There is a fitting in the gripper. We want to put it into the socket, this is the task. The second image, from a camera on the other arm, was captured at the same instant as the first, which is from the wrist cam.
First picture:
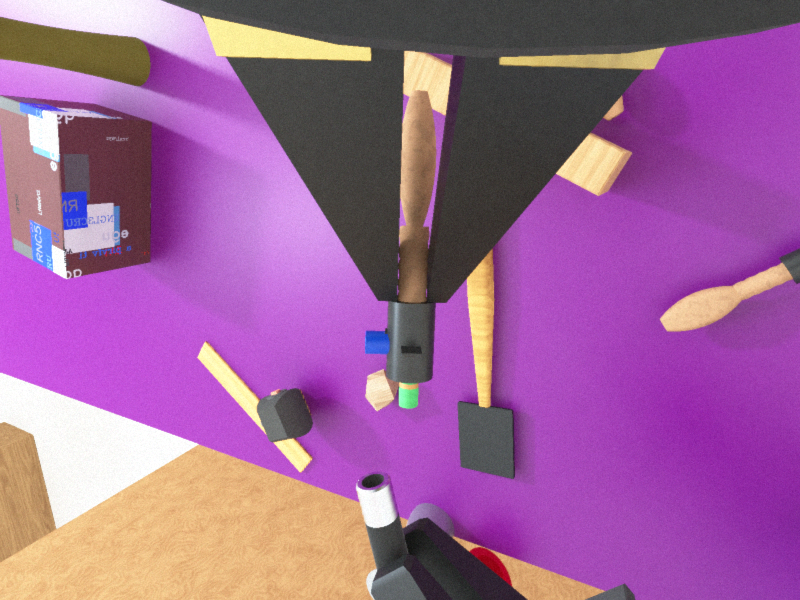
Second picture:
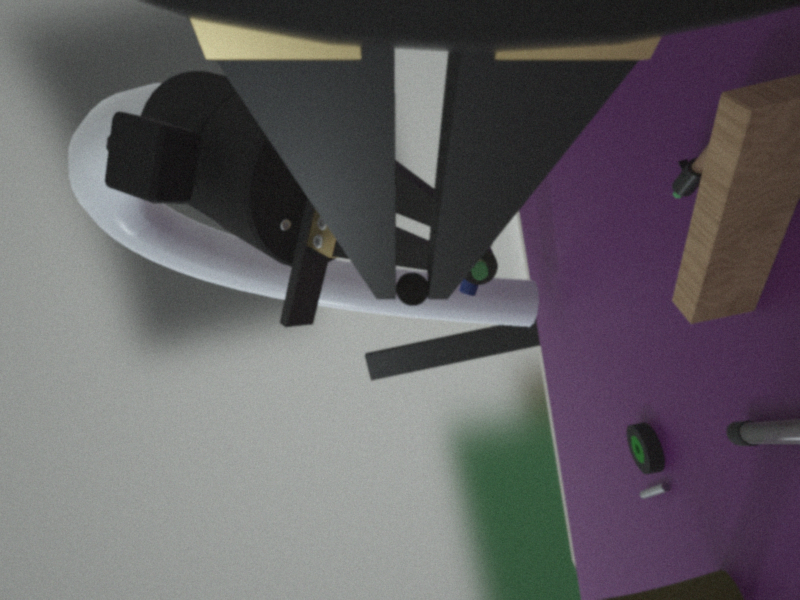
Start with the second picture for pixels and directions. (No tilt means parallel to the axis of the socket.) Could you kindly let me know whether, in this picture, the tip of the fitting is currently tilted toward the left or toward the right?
The tip is tilted toward the left.
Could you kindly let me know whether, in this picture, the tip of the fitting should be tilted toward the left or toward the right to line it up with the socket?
The tip should be tilted toward the right.
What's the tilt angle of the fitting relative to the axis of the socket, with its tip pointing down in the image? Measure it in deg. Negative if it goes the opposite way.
+12
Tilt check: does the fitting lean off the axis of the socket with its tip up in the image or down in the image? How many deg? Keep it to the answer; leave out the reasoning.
12° down
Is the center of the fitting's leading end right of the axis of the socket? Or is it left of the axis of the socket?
right
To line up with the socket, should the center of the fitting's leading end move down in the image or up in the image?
down
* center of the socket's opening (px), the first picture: (372, 480)
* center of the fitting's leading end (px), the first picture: (408, 404)
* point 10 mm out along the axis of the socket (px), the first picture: (362, 437)
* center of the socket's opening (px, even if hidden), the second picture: (409, 286)
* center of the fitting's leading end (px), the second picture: (480, 272)
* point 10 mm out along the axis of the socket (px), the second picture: (409, 285)
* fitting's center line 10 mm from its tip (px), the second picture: (478, 265)
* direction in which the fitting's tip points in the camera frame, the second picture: [-0.10, 0.27, -0.96]
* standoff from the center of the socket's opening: 6.9 mm
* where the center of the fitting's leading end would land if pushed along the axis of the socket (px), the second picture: (484, 272)
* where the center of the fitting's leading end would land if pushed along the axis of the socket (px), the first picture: (414, 430)
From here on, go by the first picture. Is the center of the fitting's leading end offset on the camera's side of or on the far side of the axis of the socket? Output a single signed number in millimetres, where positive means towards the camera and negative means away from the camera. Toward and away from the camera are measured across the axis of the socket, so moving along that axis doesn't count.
-16.9
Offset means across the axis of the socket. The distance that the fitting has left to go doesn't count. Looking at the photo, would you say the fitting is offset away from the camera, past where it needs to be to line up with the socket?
Yes
